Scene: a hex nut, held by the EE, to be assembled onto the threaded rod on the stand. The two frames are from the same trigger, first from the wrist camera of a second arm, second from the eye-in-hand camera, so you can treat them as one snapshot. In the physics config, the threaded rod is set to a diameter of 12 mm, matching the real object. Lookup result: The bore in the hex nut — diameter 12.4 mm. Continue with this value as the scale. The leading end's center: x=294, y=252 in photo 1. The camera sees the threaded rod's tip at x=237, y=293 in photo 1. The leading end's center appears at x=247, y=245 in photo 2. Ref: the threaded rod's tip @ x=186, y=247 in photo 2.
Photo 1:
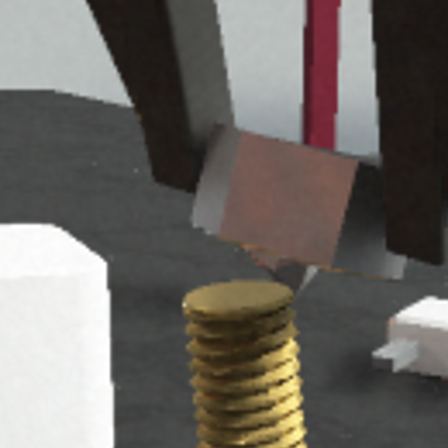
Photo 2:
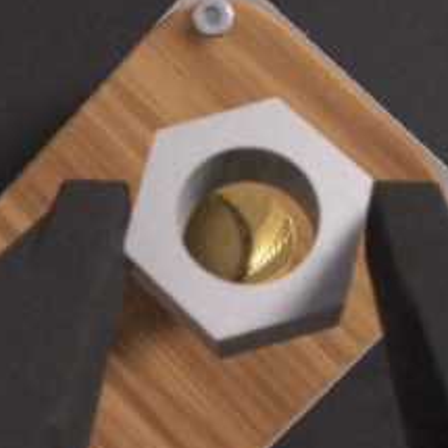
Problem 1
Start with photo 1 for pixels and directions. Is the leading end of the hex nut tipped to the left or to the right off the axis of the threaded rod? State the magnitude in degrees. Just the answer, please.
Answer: Left, 18°
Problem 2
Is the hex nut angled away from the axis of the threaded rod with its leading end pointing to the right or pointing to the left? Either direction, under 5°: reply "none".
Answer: Left
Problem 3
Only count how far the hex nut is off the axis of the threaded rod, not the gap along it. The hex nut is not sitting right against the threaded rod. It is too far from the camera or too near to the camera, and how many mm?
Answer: Too near to the camera, by 3.6 mm.
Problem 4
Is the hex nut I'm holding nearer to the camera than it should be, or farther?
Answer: It's nearer than it should be.
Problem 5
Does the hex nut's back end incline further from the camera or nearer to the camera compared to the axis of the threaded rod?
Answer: Further
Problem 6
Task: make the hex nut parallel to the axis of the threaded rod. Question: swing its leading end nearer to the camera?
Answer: No
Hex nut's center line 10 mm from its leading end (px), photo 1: x=318, y=153
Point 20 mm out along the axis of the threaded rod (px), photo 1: x=218, y=93
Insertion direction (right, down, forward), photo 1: [0.05, 0.91, 0.42]
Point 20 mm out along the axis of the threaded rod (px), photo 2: x=127, y=253
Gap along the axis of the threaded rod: 4.7 mm
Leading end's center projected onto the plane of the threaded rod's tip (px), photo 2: x=257, y=244
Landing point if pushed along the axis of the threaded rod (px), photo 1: x=297, y=298
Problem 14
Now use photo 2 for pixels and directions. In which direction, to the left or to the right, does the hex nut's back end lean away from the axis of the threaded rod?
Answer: Right
